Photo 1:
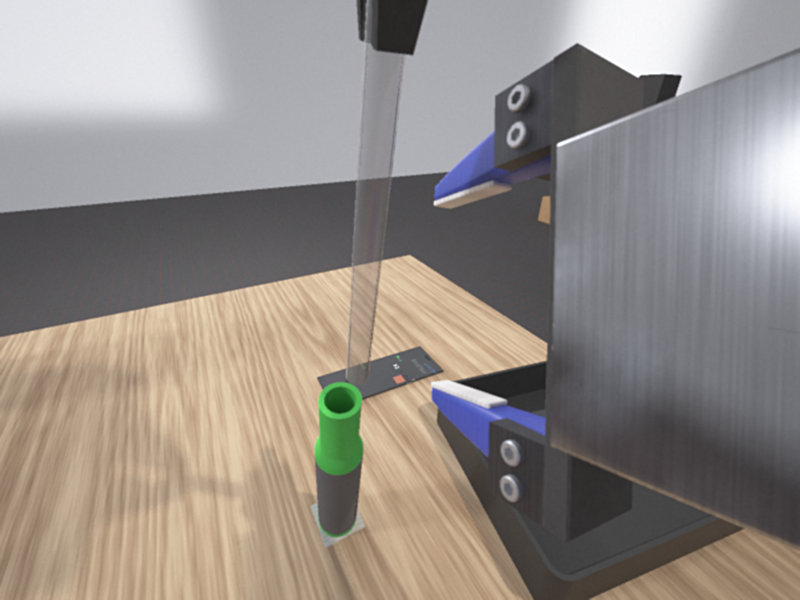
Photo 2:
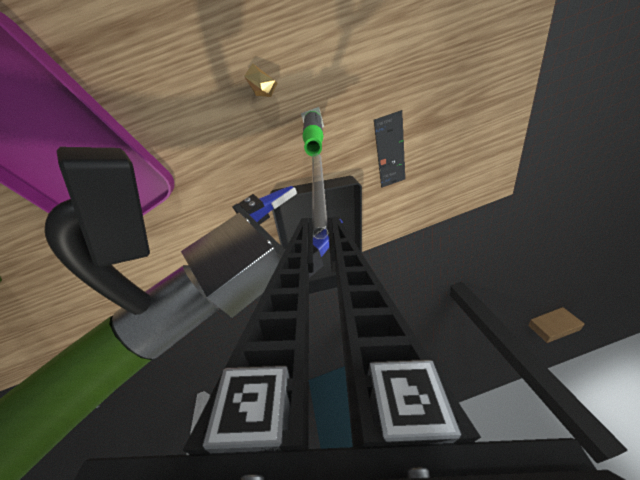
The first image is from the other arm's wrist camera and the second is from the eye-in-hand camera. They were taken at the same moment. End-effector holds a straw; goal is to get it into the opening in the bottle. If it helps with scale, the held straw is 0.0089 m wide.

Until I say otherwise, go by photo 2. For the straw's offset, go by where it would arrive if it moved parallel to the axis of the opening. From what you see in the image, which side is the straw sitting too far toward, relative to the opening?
The right
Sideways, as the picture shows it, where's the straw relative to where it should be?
Too far right
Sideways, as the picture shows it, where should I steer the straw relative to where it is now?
Further left
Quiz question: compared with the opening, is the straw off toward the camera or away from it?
Away from it
